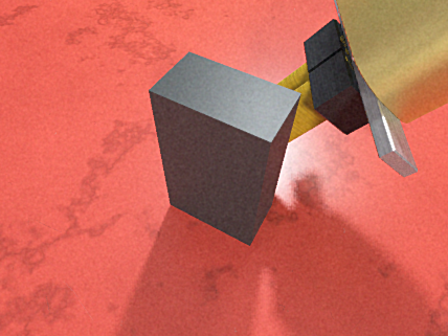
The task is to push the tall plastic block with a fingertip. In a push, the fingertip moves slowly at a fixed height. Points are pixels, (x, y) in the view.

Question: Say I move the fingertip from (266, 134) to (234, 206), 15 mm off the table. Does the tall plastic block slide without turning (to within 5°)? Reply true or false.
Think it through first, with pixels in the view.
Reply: In the view, it goes mostly down.
The center of mass is at (223, 159). Projected to the push's height, it's at (221, 191).
The push's line passes right of the center of mass.
Pushing down, right of the center of mass, turns it clockwise.
Answer: false
